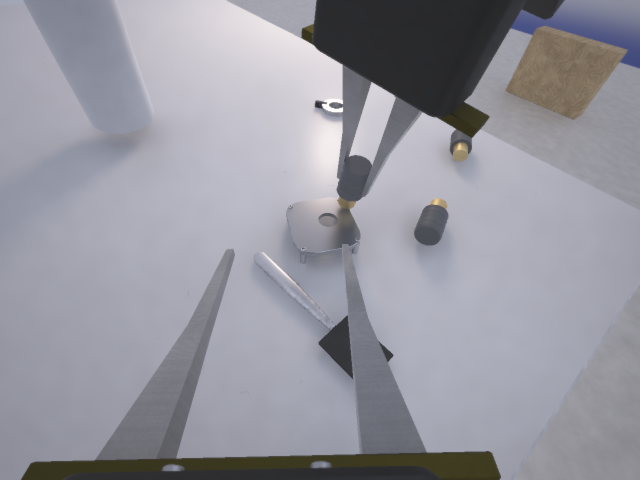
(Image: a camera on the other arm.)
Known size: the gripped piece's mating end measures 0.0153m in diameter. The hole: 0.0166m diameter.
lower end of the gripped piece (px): x=346, y=202
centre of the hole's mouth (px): x=328, y=219
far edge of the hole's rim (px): x=329, y=213
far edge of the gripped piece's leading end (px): x=347, y=196
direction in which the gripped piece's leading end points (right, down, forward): [-0.13, 0.53, 0.84]
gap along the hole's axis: 0.0035 m
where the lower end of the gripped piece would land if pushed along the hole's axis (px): x=346, y=205
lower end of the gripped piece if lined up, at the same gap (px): x=328, y=216
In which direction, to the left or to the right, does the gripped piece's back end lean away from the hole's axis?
right
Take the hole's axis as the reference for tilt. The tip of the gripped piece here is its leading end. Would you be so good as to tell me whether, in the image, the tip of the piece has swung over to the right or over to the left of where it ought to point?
It has swung 6° over to the left.
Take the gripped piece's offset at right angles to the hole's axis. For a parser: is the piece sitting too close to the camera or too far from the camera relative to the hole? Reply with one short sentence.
It is too far from the camera.
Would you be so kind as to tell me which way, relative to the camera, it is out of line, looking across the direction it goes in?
Away from the camera
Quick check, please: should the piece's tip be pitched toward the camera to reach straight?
Yes
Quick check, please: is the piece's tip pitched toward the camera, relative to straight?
No
